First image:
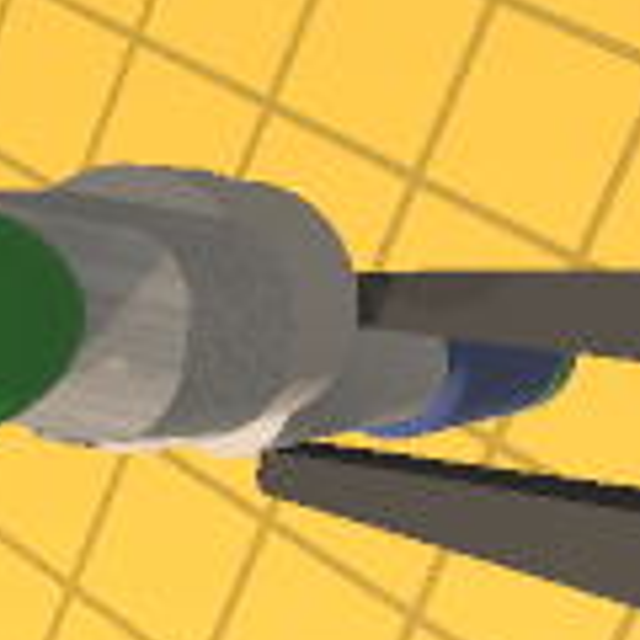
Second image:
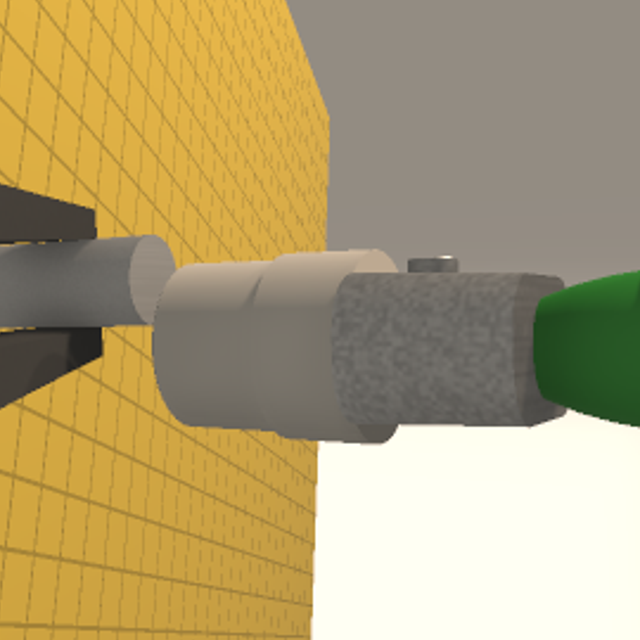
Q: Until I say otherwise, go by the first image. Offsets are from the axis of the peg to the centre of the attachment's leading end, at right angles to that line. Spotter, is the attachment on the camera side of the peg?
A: Yes
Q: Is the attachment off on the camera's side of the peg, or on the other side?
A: the camera's side
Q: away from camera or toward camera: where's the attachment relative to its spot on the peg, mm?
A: toward camera, 5.3 mm
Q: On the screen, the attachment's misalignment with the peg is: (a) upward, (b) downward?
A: (a) upward
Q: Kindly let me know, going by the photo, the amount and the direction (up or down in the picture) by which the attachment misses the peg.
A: Up, 7.1 mm
